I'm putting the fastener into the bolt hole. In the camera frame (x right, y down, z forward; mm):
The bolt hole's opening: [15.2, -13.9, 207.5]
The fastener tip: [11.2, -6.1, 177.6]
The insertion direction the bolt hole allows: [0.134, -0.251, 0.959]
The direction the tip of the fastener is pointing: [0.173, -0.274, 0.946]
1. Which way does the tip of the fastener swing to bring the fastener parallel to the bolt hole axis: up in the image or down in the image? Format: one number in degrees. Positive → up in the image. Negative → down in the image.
-1
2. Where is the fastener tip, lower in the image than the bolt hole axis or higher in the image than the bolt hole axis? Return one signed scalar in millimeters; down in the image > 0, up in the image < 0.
+0.1
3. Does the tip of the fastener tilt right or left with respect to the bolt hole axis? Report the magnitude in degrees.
Right, 2°
